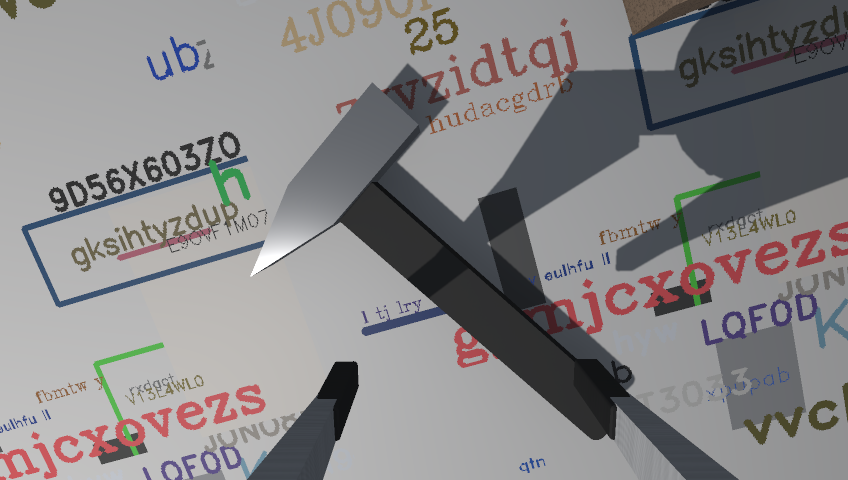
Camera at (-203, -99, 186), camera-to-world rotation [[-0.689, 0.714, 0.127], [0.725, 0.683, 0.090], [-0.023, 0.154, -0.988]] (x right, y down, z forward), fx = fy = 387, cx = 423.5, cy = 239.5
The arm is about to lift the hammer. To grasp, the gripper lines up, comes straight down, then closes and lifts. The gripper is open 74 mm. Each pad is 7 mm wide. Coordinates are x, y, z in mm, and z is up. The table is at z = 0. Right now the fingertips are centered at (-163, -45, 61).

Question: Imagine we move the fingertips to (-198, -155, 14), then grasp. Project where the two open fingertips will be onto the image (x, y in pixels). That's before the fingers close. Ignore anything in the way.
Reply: (245, 98) and (416, 94)

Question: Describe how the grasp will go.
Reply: A finger catches its edge, and pushes it aside.

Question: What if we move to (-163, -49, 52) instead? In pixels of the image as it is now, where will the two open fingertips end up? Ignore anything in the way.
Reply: (355, 356) and (557, 354)

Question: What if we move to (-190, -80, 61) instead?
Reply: (335, 251) and (560, 247)

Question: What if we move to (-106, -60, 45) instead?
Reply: (243, 424) and (427, 423)

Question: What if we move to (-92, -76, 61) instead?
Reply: (165, 448) and (368, 448)
